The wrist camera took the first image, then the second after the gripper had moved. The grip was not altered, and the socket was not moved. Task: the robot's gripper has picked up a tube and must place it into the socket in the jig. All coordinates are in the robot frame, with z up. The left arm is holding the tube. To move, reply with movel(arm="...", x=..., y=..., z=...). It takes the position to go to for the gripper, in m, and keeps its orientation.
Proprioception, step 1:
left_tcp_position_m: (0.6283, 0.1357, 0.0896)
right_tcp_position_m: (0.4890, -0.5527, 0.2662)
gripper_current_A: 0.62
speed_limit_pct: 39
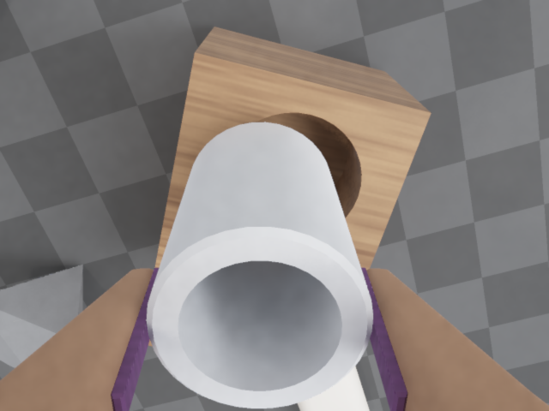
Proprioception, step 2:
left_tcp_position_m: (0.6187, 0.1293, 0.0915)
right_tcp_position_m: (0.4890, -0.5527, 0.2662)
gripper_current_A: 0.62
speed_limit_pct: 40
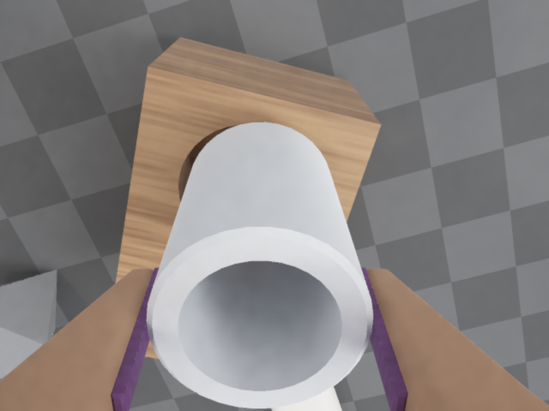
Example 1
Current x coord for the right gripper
0.4890 m
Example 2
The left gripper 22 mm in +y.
movel(arm="left", x=0.6187, y=0.1513, z=0.0915)
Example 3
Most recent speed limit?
40%
